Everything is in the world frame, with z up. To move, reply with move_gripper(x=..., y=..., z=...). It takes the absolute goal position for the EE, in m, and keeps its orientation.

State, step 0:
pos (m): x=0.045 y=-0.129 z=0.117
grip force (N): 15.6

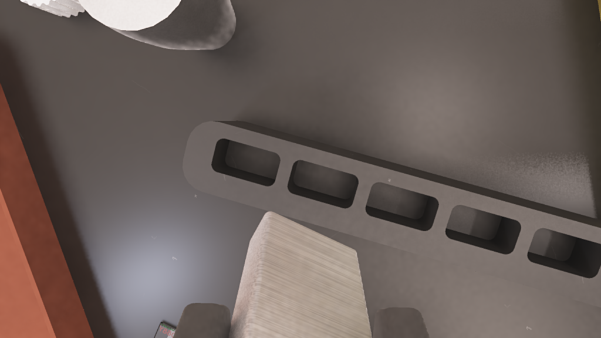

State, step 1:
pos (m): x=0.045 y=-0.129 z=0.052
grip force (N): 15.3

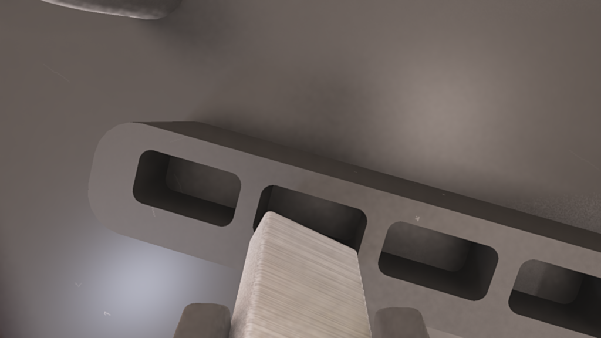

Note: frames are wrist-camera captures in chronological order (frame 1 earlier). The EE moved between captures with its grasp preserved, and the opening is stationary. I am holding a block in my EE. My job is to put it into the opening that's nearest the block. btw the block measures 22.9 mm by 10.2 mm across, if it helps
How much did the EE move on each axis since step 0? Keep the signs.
x=0.000 y=0.000 z=-0.065
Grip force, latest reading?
15.3 N
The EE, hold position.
move_gripper(x=0.045, y=-0.129, z=0.052)
